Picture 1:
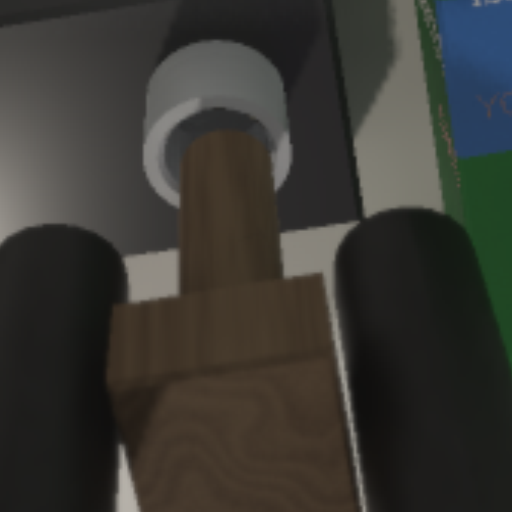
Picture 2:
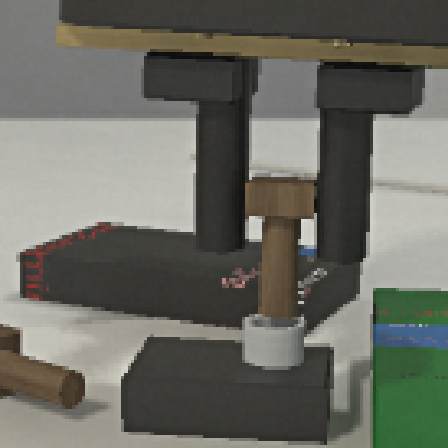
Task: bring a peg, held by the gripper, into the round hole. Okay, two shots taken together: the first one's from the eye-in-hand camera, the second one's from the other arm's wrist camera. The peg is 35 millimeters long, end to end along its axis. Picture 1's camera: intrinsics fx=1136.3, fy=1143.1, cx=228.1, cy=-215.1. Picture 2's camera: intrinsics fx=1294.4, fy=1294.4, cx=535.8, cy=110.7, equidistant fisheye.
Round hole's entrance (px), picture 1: (217, 157)
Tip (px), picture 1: (226, 169)
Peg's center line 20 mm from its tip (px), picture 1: (232, 312)
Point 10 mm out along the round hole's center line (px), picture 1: (219, 225)
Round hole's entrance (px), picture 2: (274, 321)
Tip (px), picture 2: (277, 314)
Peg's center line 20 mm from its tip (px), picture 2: (280, 237)
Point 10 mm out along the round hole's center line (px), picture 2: (275, 283)
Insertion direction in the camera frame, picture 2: [-0.06, 0.99, 0.10]
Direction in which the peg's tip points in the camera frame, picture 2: [-0.06, 1.00, 0.04]
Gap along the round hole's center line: 2.0 mm
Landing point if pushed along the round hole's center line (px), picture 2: (277, 322)
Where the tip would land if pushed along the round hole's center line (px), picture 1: (225, 156)
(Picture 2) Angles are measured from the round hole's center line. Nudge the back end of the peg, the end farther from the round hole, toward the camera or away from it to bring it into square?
Toward the camera
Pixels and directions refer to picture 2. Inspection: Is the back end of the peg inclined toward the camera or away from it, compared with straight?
The back end is inclined 3° away from the camera.
